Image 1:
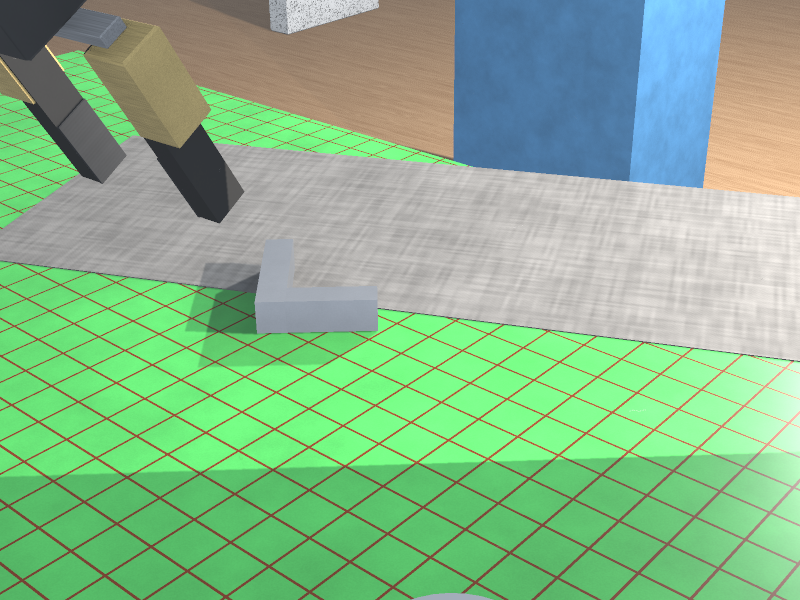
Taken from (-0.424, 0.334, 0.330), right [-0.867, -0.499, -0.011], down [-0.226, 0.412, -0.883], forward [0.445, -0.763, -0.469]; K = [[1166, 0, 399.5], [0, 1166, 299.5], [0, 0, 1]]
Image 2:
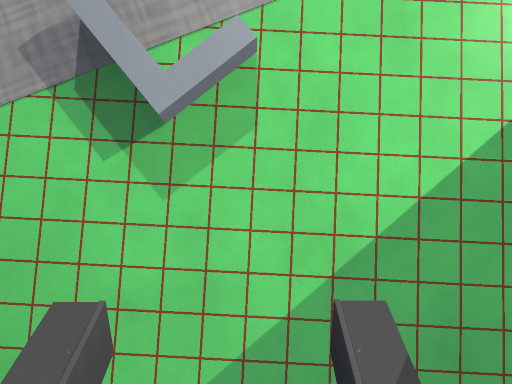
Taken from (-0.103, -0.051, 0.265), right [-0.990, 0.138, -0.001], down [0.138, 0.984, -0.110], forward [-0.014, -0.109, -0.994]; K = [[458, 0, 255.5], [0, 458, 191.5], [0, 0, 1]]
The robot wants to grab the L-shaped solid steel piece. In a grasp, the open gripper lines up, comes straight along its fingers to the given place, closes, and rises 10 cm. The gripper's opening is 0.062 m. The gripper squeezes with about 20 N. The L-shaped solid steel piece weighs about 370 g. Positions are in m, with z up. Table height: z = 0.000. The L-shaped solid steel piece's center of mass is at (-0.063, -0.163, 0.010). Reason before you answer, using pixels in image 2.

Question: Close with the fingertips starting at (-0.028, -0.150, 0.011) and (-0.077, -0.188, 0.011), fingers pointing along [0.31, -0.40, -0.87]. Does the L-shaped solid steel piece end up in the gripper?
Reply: Open fingertips: (101, 86) and (179, 12)
Their height above the table: 0.011 m
Way in: clear.
The fingers overlap it by 0.016 m from their tips.
Width at the pads: 0.018 m
Once gripped, the pads press on it head-on.
Weight: about 370 g
Center of mass: (161, 57)
The pads can hold that.
Answer: Yes
